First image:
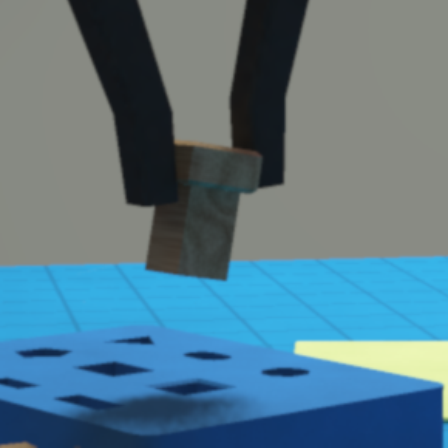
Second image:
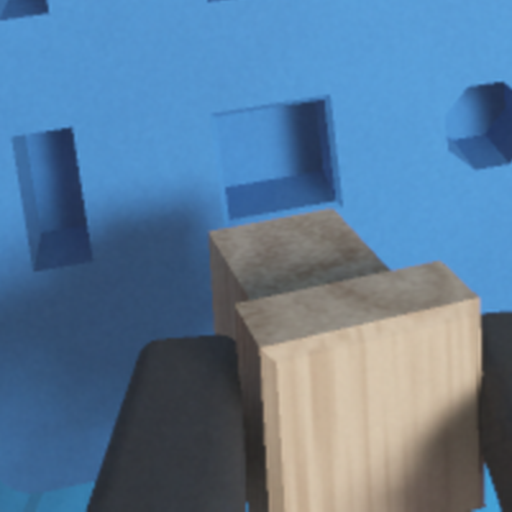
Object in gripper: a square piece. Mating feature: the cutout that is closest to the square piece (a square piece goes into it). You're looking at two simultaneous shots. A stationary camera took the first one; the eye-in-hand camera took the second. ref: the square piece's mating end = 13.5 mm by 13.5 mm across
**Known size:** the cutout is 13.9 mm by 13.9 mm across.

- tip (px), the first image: (185, 275)
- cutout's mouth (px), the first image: (190, 386)
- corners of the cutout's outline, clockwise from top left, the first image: (147, 386), (196, 378), (233, 387), (184, 394)
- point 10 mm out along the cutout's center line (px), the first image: (191, 343)
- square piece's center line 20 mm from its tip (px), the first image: (199, 188)
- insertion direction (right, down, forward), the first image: [-0.01, 1.00, 0.02]
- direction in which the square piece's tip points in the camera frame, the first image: [-0.13, 0.98, -0.12]
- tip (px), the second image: (275, 280)
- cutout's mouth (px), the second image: (277, 161)
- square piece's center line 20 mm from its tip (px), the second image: (340, 375)
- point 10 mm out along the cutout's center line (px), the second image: (287, 192)
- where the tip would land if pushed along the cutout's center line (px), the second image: (251, 184)
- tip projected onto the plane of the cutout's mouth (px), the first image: (184, 389)
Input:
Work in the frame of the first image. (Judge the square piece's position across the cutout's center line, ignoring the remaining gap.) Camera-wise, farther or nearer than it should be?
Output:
Nearer
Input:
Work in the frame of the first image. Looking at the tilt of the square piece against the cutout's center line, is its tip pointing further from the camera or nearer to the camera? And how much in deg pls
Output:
7° nearer
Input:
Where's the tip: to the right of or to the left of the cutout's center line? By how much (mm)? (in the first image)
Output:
1.4 mm left
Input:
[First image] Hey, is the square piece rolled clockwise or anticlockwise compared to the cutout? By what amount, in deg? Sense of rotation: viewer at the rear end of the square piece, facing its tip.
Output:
4° clockwise
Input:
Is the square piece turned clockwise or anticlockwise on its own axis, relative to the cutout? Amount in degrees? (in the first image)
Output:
4° clockwise
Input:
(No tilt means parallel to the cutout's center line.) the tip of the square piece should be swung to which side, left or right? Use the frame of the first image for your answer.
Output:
right
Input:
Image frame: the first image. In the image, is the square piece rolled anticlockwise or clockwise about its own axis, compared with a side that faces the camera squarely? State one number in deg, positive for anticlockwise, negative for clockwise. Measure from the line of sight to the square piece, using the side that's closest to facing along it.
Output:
+34
